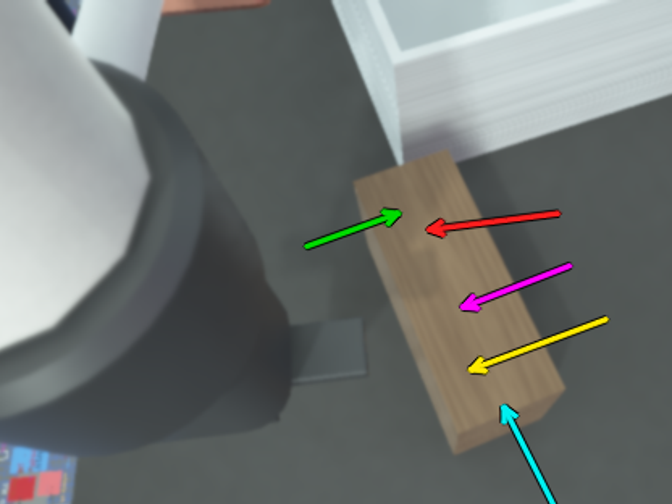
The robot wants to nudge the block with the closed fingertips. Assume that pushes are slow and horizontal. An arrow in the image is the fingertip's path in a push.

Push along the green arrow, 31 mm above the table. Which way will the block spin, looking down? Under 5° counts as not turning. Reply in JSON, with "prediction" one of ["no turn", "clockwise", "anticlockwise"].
{"prediction": "clockwise"}
